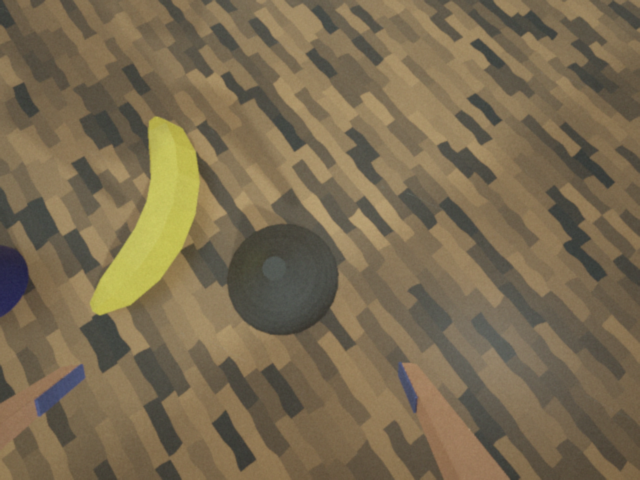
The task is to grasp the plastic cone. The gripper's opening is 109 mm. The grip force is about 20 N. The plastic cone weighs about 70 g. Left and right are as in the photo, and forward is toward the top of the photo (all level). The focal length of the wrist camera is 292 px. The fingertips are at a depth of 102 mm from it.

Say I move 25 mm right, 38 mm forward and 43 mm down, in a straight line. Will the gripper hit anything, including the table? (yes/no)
no

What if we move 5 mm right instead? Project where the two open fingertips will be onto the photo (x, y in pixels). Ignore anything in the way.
(98, 370) and (411, 368)

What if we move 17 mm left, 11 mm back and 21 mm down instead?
(76, 390) and (344, 388)

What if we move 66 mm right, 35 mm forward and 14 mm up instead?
(273, 263) and (597, 263)

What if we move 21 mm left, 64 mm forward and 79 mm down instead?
(162, 242) and (328, 242)

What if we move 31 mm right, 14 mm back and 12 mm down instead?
(184, 404) and (471, 402)

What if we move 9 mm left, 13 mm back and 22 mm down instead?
(98, 394) and (364, 392)
